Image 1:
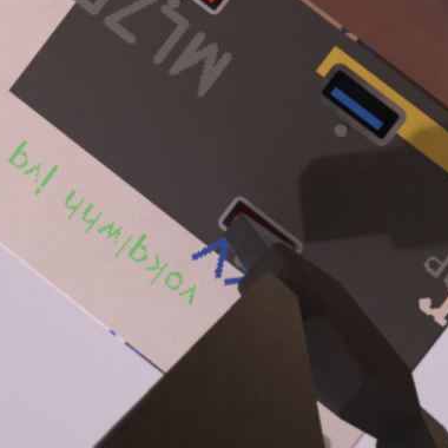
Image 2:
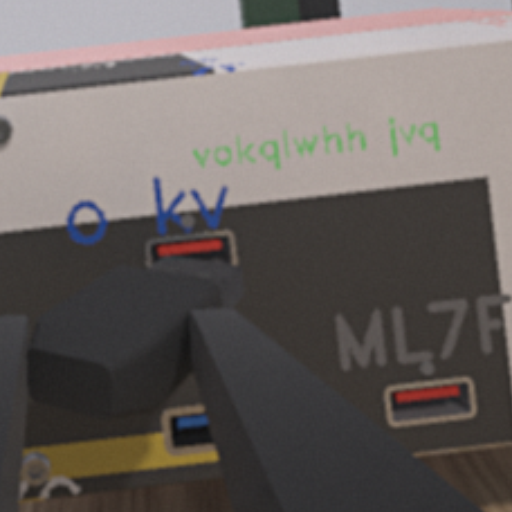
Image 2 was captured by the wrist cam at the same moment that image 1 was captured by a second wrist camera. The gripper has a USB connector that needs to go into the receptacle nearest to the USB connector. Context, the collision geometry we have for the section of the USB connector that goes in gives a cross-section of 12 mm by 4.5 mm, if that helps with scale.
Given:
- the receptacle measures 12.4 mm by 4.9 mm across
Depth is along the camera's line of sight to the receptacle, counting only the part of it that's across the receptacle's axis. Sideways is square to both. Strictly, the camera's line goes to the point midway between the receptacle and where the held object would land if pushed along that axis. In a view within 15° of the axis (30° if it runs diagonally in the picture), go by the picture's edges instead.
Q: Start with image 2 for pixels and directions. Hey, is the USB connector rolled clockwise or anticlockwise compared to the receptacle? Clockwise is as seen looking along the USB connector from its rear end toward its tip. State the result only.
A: clockwise

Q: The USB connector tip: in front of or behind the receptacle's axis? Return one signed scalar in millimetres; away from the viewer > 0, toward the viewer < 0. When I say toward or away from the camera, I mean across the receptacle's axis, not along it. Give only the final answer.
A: 1

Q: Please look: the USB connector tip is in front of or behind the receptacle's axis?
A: behind

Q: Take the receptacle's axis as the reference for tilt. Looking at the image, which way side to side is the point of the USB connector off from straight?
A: Right

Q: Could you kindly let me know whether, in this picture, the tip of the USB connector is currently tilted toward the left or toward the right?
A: The tip is tilted toward the right.

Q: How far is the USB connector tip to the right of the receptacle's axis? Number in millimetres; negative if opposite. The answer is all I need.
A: 0
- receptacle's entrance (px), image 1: (260, 234)
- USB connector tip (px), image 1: (257, 240)
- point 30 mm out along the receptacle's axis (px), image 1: (244, 287)
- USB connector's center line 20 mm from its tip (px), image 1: (314, 320)
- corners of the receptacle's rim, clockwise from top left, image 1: (239, 199), (300, 246), (281, 270), (221, 222)
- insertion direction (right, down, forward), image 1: [0.04, 0.01, 1.00]
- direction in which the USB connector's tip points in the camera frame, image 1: [-0.41, -0.32, 0.86]
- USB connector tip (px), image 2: (204, 275)
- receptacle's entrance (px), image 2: (191, 254)
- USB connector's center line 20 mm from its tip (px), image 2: (140, 325)
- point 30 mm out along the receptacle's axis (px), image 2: (230, 323)
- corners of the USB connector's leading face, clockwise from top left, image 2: (165, 254), (242, 265), (244, 297), (167, 284)
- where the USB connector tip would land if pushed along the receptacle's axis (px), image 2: (195, 259)
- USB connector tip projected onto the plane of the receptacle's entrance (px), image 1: (260, 229)

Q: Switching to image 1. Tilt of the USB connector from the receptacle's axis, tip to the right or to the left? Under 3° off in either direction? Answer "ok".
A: left

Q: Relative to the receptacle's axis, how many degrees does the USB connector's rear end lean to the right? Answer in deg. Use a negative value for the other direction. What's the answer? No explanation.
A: 26
